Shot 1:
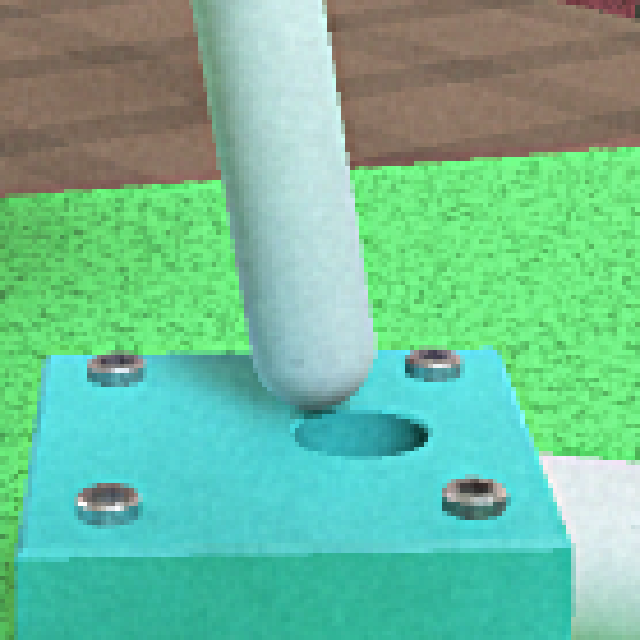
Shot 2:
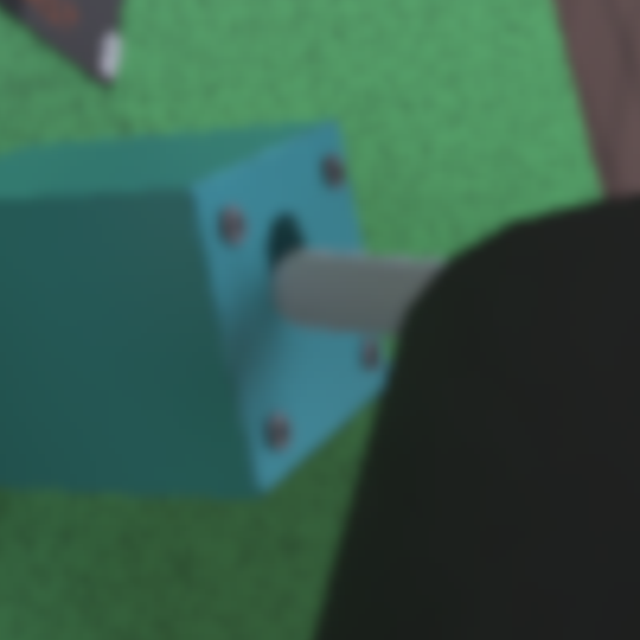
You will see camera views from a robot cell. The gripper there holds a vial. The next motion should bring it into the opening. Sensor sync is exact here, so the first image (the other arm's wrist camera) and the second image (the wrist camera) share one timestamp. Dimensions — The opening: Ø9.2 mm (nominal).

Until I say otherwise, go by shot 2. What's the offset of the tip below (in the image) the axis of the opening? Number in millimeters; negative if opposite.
3.5
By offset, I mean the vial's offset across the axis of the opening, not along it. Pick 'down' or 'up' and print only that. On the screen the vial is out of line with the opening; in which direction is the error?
down
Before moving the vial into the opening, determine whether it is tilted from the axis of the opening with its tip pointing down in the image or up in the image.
up
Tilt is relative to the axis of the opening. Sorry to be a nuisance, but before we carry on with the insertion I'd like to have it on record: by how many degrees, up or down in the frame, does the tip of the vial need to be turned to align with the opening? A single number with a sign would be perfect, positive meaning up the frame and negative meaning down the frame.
-7.6°
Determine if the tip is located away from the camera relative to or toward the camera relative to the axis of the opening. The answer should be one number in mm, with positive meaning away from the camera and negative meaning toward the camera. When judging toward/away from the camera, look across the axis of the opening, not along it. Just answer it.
-4.2
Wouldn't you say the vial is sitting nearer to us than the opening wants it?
Yes
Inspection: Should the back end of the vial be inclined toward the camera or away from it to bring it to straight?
The back end should be inclined 6.2° toward the camera.
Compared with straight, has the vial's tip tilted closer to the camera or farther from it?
Closer to the camera.
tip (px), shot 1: [322, 402]
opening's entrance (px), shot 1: [360, 431]
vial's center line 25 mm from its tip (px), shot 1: [267, 64]
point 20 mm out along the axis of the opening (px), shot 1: [363, 146]
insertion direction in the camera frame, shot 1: [0.00, 0.97, 0.22]
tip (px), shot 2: [274, 286]
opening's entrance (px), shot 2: [288, 253]
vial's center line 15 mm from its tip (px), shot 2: [405, 297]
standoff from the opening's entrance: 0.3 mm
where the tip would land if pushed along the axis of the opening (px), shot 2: [272, 286]
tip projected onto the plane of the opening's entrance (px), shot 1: [322, 406]
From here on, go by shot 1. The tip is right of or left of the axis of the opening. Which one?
left
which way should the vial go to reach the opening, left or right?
right
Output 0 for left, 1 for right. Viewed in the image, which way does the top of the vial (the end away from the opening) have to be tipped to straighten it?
1
